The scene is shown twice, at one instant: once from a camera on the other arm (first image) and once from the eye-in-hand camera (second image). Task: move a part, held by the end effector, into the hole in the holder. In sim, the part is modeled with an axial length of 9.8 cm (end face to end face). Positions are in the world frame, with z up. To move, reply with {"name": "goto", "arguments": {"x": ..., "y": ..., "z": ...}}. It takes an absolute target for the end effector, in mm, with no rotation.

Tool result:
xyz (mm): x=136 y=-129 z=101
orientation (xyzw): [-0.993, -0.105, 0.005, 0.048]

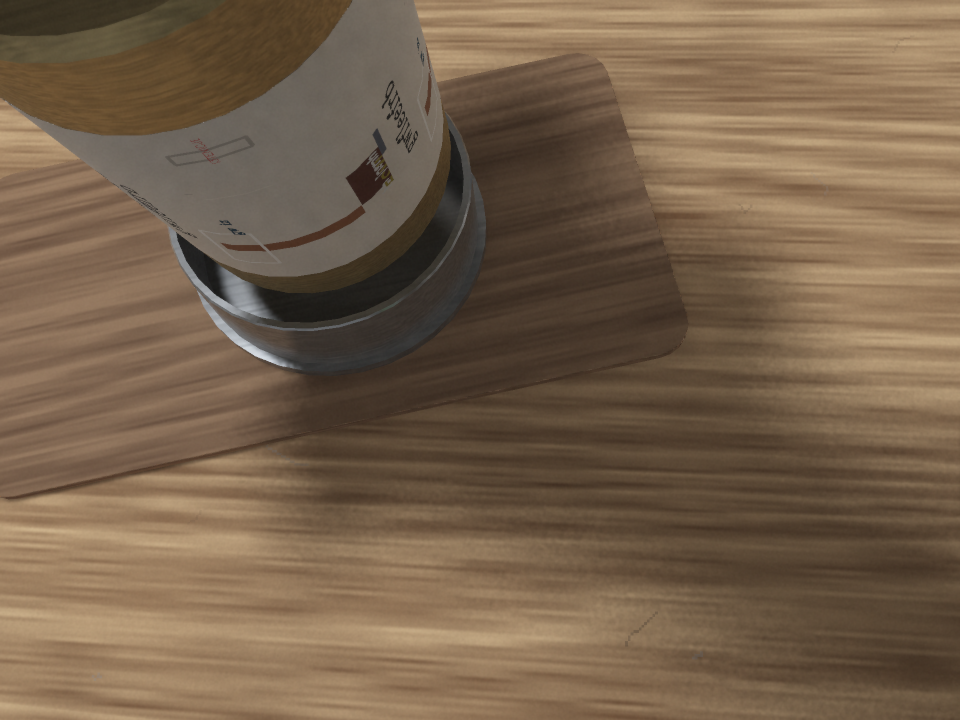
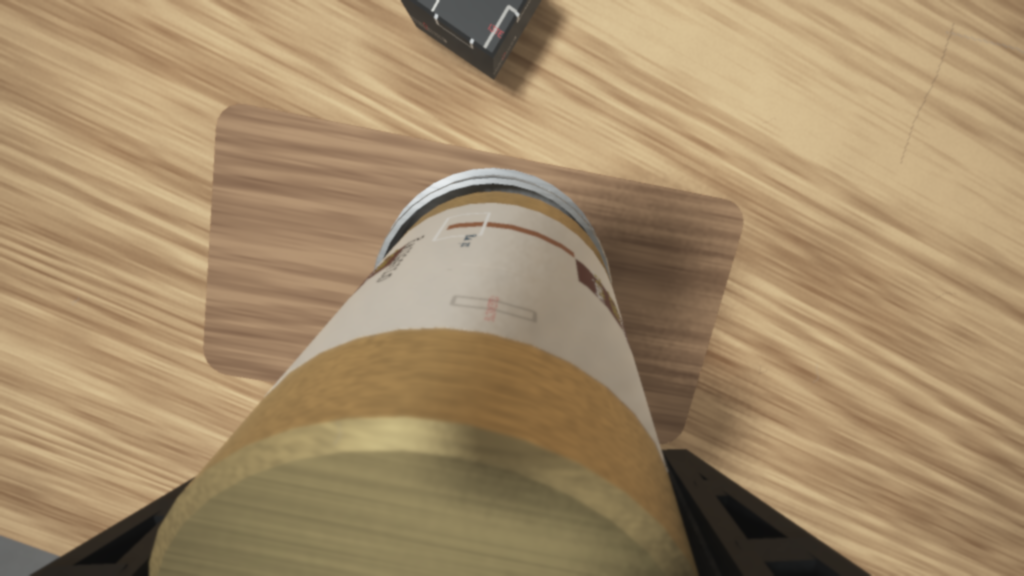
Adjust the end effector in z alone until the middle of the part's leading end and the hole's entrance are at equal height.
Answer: {"name": "goto", "arguments": {"x": 136, "y": -129, "z": 94}}
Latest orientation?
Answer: [-0.993, -0.105, 0.005, 0.048]
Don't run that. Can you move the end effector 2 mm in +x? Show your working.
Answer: Now at x=136 y=-129 z=101
Move by x=2 y=0 z=0
x: 136 + 2 = 138
y: -129 + 0 = -129
z: 101 + 0 = 101
Answer: {"name": "goto", "arguments": {"x": 138, "y": -129, "z": 101}}
